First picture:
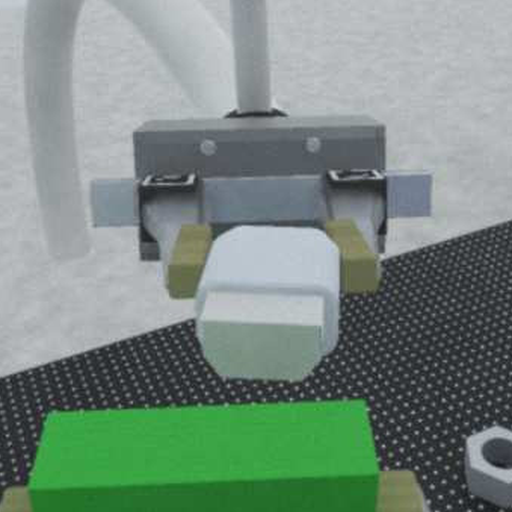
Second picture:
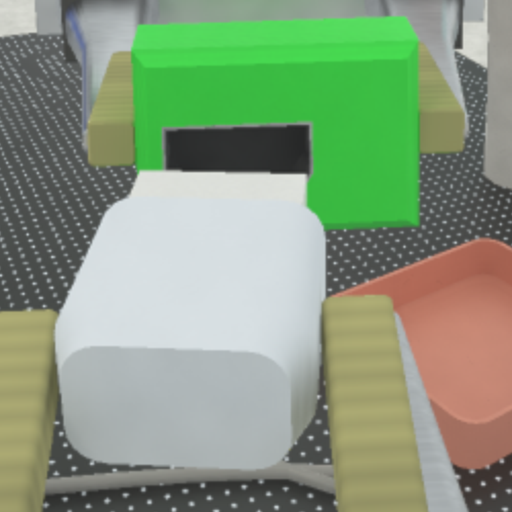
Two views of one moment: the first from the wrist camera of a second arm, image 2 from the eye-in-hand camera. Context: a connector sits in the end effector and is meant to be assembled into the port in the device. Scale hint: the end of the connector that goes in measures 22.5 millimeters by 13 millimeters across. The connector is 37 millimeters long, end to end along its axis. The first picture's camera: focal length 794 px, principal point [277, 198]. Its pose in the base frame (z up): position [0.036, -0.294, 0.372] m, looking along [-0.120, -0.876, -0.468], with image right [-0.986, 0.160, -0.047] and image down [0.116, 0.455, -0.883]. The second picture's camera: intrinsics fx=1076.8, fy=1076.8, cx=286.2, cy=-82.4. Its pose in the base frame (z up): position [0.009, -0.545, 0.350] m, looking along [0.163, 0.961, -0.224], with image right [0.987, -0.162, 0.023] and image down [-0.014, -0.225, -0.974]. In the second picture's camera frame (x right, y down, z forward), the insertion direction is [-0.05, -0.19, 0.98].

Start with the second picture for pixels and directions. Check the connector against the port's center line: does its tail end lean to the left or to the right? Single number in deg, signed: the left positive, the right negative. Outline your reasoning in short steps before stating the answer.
Tip at [224, 214]
30 mm back along its center line: [187, 362]
If it were straight, that would be at [223, 340]
The difference has a component of 36.2 px to the left
At about 9.18 px/mm, that's 36.2 / 9.18 = 3.9 mm
Its tail end leans asin(3.9 / 30) = 7° that way, so its tip points to the right
=> +7

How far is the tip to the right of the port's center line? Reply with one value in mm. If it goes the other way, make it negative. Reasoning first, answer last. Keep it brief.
Tip at [224, 214], port at [238, 167]
Gap along the axis ≈ 26.2 mm
Pushed straight in, it lands at [225, 139]
Its miss has a component of 12.8 px to the left
Scale that way ≈ 6.23 px/mm
Offset = 12.8 / 6.23 = 2.1 mm
=> -2.1

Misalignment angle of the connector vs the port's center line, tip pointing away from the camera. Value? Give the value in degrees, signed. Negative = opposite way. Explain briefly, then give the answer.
Tip at [224, 214]
30 mm back along its center line: [187, 362]
If it were straight, that would be at [223, 340]
The difference has a component of 22.8 px further from the camera
At about 8.29 px/mm, that's 22.8 / 8.29 = 2.8 mm
Its tail end leans asin(2.8 / 30) = 5° that way, so its tip points nearer to the camera
=> -5

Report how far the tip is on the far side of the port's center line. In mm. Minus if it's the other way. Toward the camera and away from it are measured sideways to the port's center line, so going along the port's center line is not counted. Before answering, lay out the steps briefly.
The second picture: tip at [224, 214], port at [238, 167]
The first picture: tip at [261, 351], port at [254, 483]
Let g be the gap along the axis, d the offset away from the second picture's camera, and s the offset to the right in the second picture
s ≈ -2.1 mm
In the second picture it looks 6.2 mm out along the axis: 0.41 g + 0.91 d + 0.01 s = 6.2
In the first picture it looks 23.2 mm out along the axis: 0.76 g - 0.65 d - 0.01 s = 23.2
Solving: g = 26.2 mm, d = -5.0 mm
=> -5.0

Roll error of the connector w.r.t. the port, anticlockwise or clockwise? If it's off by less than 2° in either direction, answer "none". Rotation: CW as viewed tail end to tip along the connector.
none
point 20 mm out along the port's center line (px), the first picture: [252, 395]
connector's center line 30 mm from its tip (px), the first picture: [275, 271]
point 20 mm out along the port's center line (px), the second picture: [239, 225]
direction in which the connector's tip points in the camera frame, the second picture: [0.08, -0.28, 0.96]
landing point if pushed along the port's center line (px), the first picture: [266, 462]

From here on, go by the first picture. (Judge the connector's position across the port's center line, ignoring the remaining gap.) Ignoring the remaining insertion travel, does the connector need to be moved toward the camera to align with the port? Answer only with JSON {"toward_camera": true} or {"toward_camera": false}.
{"toward_camera": false}

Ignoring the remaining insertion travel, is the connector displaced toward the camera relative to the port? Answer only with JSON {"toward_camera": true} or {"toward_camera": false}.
{"toward_camera": true}
